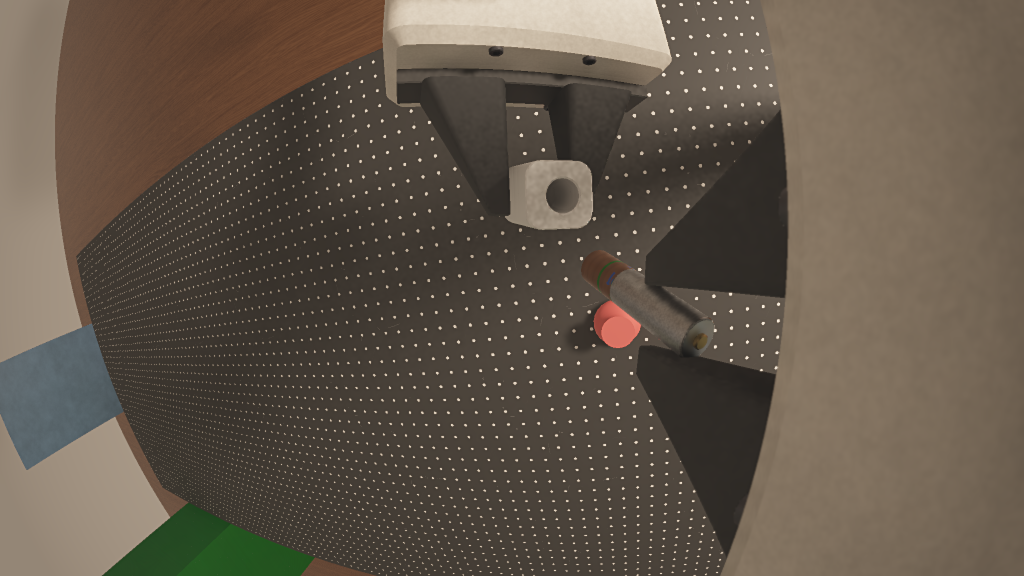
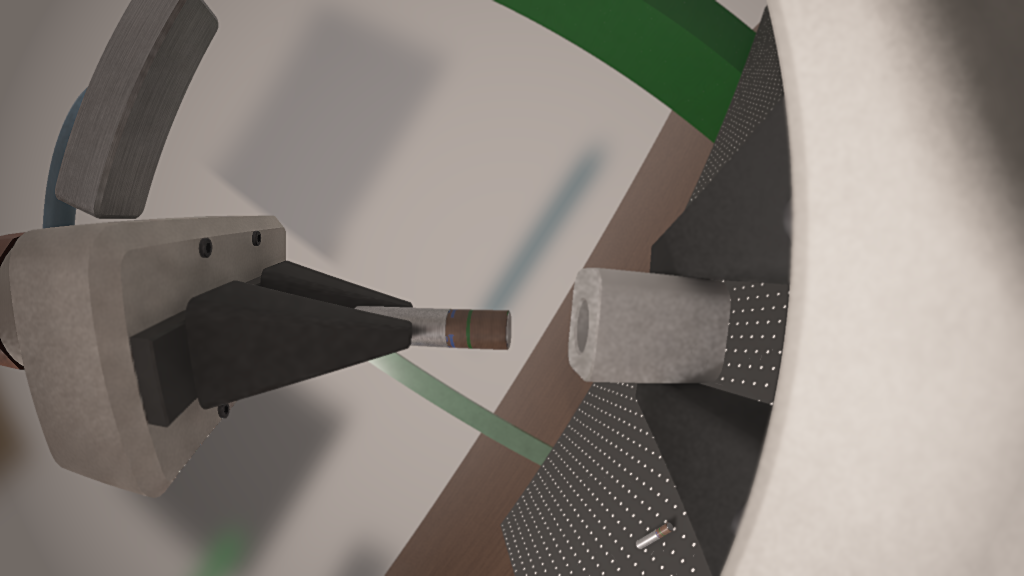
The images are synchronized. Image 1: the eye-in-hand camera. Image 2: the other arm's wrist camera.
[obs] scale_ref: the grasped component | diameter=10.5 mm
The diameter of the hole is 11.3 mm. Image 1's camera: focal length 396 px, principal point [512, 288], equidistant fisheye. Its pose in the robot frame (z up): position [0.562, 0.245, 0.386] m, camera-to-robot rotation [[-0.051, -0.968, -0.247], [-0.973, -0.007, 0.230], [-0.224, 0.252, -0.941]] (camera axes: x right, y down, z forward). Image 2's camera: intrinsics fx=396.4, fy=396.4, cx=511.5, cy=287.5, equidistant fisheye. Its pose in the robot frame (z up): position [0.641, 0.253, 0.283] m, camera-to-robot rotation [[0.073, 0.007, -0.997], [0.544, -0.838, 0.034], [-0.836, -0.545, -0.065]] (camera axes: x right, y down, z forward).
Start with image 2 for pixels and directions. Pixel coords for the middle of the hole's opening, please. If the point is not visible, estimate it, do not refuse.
[581, 326]

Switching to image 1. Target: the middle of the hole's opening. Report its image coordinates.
[563, 195]

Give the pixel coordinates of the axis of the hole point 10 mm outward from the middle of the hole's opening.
[576, 196]

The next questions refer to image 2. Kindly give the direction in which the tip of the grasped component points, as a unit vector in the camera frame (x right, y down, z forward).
[0.99, 0.01, -0.11]

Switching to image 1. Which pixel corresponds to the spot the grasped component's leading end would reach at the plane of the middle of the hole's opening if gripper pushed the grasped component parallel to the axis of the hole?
[577, 259]

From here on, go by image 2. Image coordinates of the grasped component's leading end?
[509, 330]

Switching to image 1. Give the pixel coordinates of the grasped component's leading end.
[596, 266]

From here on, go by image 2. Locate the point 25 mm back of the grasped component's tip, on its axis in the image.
[418, 327]

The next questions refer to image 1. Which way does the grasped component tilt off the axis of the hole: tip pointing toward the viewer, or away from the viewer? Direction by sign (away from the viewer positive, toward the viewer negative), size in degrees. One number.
-7

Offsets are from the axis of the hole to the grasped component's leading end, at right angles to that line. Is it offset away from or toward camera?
Away

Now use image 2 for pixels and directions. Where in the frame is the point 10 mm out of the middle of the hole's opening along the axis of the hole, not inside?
[534, 323]

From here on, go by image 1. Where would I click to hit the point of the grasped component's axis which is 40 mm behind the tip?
[686, 331]

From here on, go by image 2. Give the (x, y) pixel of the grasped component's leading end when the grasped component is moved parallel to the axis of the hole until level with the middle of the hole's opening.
[560, 333]

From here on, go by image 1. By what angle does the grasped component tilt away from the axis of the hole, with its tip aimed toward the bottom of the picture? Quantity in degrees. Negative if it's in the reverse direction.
-9

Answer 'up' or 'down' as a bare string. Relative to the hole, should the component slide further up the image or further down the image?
up

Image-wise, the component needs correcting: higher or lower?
Higher

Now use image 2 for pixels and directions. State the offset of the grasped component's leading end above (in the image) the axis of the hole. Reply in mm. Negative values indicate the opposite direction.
-2
